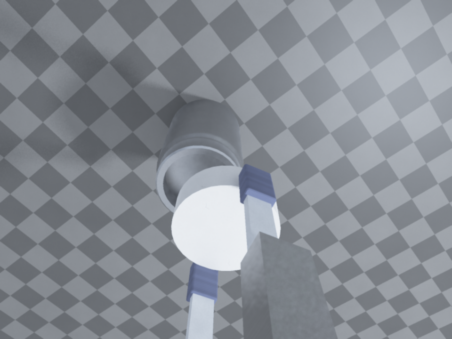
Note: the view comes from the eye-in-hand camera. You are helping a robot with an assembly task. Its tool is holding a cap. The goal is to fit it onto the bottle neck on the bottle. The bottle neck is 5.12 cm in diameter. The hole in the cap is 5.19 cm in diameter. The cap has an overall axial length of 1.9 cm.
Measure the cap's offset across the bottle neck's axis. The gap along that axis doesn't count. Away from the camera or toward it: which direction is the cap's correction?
Toward the camera.
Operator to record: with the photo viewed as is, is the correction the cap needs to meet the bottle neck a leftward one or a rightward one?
Leftward
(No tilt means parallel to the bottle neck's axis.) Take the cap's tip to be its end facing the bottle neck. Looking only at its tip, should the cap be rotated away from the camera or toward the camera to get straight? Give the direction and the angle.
Away from the camera, 3°
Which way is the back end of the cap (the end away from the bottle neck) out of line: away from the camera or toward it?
Away from the camera
